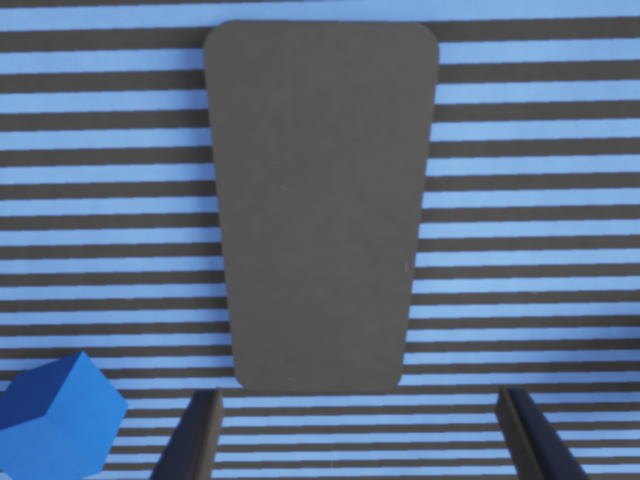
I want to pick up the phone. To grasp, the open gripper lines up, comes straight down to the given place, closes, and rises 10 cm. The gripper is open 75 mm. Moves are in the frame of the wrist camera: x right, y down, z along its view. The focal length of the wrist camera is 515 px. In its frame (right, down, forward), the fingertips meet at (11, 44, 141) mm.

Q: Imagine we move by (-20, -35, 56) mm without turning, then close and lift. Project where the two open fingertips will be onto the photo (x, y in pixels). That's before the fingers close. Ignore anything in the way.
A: (198, 263) and (394, 263)

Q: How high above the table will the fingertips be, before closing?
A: 0 mm

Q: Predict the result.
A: A finger hits the phone on the way in.
